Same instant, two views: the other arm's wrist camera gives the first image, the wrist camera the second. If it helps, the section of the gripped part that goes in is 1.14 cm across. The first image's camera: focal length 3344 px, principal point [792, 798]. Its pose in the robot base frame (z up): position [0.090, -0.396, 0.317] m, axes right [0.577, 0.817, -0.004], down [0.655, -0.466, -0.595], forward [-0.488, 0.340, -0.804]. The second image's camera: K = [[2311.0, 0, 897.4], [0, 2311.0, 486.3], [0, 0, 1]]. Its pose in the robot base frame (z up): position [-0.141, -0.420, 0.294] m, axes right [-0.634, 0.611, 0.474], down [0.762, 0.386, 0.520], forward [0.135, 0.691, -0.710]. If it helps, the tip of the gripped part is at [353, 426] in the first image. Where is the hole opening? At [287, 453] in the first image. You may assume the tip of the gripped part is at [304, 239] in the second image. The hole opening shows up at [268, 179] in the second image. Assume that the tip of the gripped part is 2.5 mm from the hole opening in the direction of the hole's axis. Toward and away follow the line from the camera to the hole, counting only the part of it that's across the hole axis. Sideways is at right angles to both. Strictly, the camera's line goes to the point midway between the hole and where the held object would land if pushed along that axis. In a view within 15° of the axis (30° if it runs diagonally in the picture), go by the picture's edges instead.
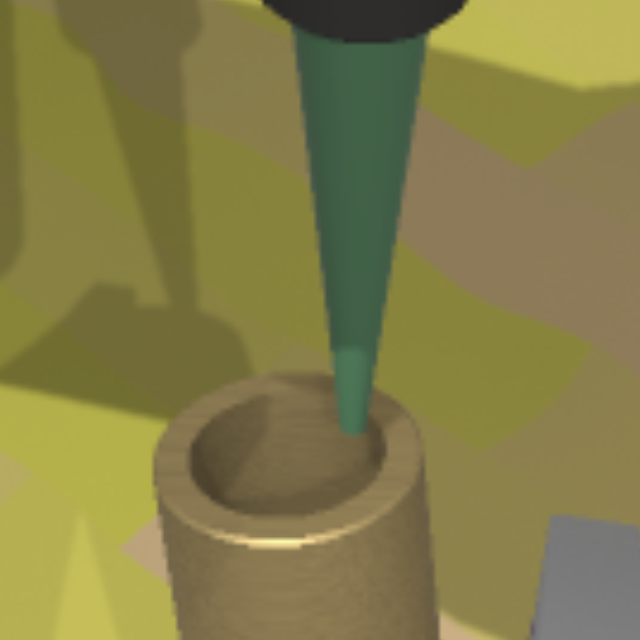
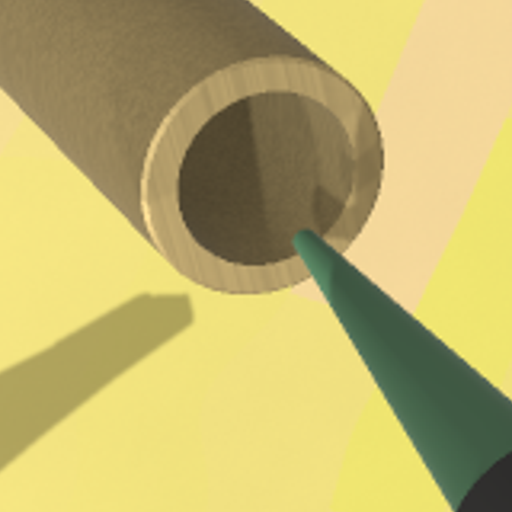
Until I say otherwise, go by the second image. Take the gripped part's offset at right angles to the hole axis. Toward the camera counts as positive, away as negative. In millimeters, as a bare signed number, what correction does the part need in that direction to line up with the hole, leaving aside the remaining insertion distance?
5.6
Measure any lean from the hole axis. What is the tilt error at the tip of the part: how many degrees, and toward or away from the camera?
5° toward the camera
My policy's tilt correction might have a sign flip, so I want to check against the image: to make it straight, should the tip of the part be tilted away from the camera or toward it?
The tip should be tilted away from the camera.
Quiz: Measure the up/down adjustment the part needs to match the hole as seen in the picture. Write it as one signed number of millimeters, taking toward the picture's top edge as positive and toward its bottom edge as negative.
+1.8 mm
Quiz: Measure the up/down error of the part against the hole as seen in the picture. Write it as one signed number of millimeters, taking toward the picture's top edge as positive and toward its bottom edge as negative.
-1.8 mm
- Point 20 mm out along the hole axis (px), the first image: [263, 265]
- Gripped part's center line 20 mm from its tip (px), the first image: [356, 243]
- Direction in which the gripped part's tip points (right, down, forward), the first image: [-0.11, 0.67, 0.73]
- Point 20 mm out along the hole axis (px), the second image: [364, 267]
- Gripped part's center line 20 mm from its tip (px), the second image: [399, 352]
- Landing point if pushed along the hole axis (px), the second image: [293, 228]
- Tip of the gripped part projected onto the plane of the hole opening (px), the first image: [355, 449]
